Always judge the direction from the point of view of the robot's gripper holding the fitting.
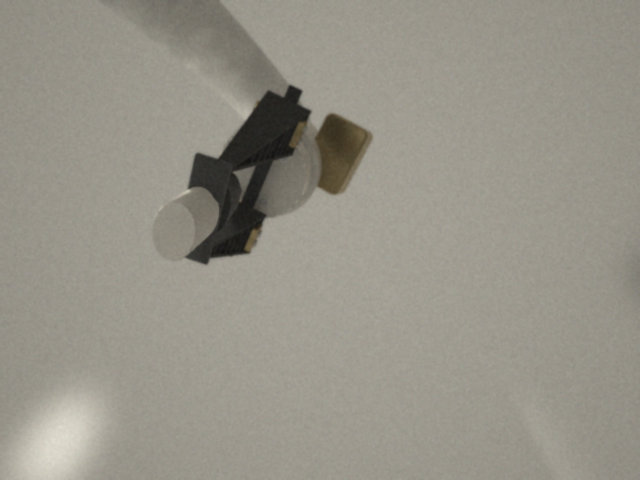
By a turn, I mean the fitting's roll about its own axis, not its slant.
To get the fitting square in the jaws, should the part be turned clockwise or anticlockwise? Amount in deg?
7.1° anticlockwise

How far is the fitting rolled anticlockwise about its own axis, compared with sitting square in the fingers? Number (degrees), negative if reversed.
-7.1
